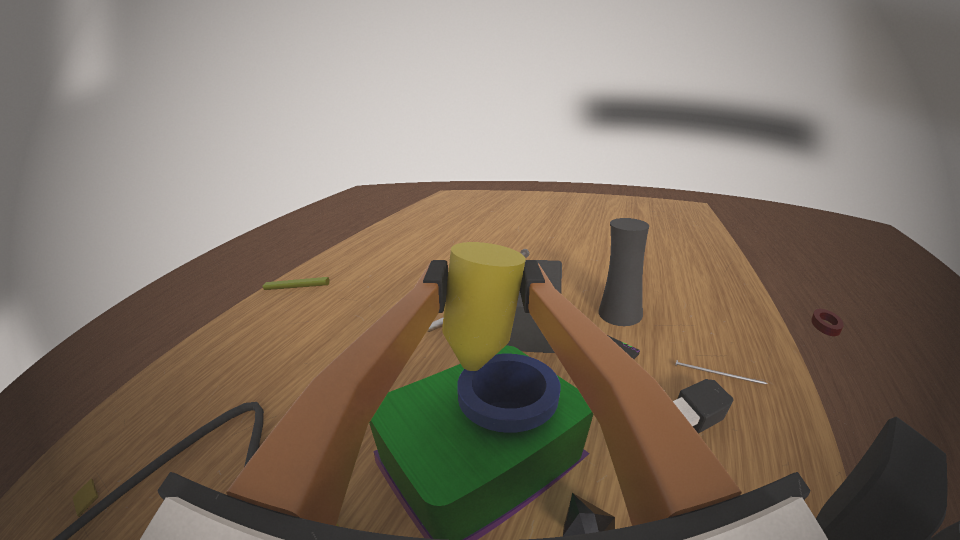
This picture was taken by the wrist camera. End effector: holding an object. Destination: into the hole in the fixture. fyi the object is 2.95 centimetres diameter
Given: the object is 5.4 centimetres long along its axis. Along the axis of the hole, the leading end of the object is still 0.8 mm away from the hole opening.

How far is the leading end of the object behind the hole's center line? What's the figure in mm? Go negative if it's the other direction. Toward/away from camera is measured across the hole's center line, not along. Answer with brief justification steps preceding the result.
Leading end at (471, 365), hole at (509, 382)
Gap along the axis ≈ 0.8 mm
Pushed straight in, it lands at (471, 366)
Its miss has a component of 15.7 px away from the viewer
Scale that way ≈ 1.41 px/mm
Offset = 15.7 / 1.41 = 11.1 mm
Final answer: 11.1
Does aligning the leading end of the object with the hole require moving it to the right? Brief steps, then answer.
Leading end at (471, 365), hole at (509, 382)
Gap along the axis ≈ 0.8 mm
Pushed straight in, it lands at (471, 366)
Its miss has a component of 38.0 px to the left
Scale that way ≈ 2.26 px/mm
Offset = 38.0 / 2.26 = 16.8 mm
Final answer: Yes
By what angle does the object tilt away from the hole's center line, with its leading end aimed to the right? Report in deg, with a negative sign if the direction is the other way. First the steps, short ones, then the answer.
Leading end at (471, 365)
50 mm back along its center line: (487, 261)
If it were straight, that would be at (469, 261)
The difference has a component of 17.7 px to the right
At about 2.55 px/mm, that's 17.7 / 2.55 = 6.9 mm
Its back end leans asin(6.9 / 50) = 8° that way, so its leading end points to the left
Final answer: -8
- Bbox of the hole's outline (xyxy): [471, 360, 546, 408]
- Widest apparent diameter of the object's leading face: 20 px
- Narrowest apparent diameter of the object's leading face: 11 px
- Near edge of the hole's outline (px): (510, 408)
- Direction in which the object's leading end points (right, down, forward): [-0.14, 0.93, 0.34]
